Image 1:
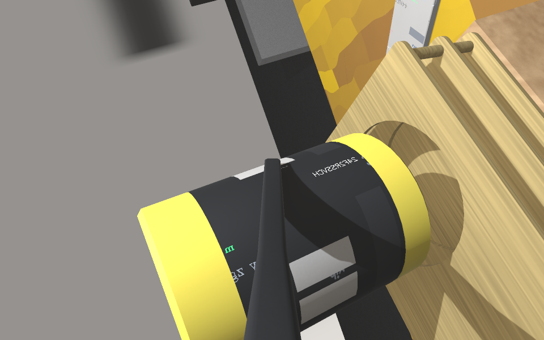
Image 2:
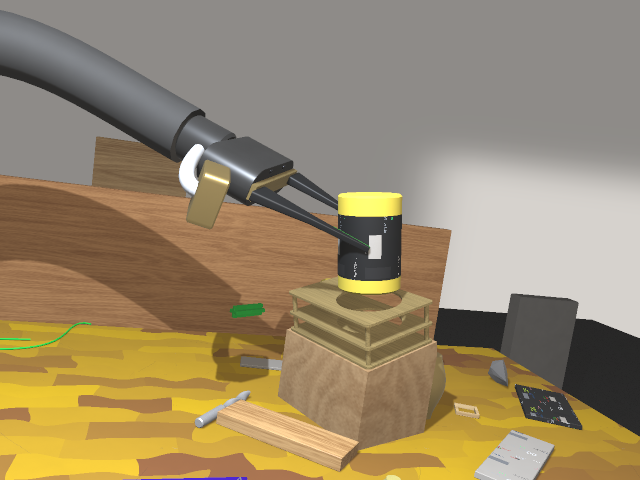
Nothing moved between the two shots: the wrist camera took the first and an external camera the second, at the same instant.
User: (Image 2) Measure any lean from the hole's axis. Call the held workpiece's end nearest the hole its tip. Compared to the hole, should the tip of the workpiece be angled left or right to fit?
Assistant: Right.

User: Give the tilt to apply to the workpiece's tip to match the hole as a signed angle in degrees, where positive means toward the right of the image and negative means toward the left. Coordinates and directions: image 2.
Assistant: +2°

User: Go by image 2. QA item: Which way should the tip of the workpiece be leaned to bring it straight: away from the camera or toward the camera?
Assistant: The tip should be leaned 6° away from the camera.
